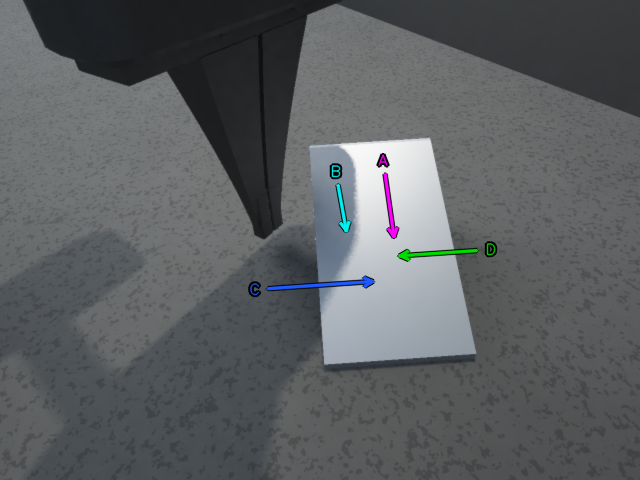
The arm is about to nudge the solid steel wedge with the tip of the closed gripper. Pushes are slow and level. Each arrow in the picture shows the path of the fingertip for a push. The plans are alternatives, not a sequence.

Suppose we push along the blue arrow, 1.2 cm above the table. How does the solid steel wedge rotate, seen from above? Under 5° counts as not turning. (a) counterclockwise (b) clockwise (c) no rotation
a

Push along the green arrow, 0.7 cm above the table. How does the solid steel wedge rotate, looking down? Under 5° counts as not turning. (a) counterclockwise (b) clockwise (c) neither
b

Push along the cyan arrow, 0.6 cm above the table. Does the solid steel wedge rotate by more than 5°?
Yes
